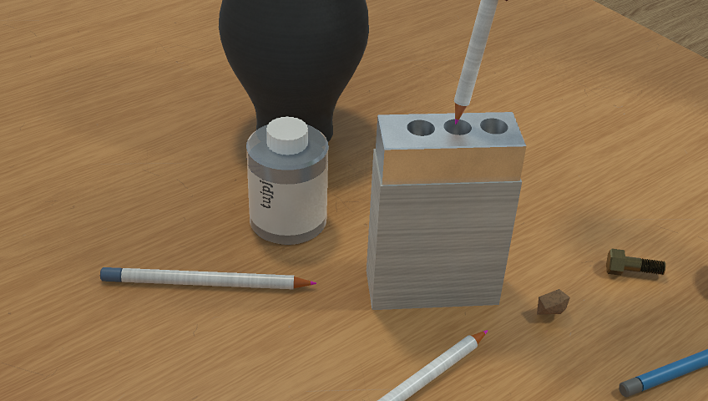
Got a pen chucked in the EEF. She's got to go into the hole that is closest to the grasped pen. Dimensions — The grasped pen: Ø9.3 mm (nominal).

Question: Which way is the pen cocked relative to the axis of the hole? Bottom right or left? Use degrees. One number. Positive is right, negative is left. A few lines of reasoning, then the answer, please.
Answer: Bottom at [455, 124]
50 mm back along its center line: [476, 47]
If it were straight, that would be at [464, 50]
The difference has a component of 11.3 px right
At about 1.79 px/mm, that's 11.3 / 1.79 = 6.3 mm
Its rear end leans asin(6.3 / 50) = 7° that way, so its bottom points left
Answer: -7
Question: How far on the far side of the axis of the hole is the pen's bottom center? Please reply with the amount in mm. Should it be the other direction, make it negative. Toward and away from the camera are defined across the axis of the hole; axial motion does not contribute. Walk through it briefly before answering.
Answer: Bottom at [455, 124], hole at [457, 127]
Gap along the axis ≈ 0.2 mm
Pushed straight in, it lands at [455, 124]
Its miss has a component of 2.5 px away from the camera
Scale that way ≈ 0.95 px/mm
Offset = 2.5 / 0.95 = 2.6 mm
Answer: 2.6
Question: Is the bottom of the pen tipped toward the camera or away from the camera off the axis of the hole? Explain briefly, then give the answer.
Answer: If it were straight, the pen would be seen about 56° from end-on
It's seen about 62° from end-on
Its rear end leans 62 - 56 = 6° away from the camera, so its bottom points toward the camera
Answer: toward
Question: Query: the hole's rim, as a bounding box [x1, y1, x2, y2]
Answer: [443, 119, 471, 135]
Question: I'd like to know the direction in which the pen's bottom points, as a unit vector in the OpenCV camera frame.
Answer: [-0.18, 0.81, 0.55]
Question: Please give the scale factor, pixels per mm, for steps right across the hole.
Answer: 1.7
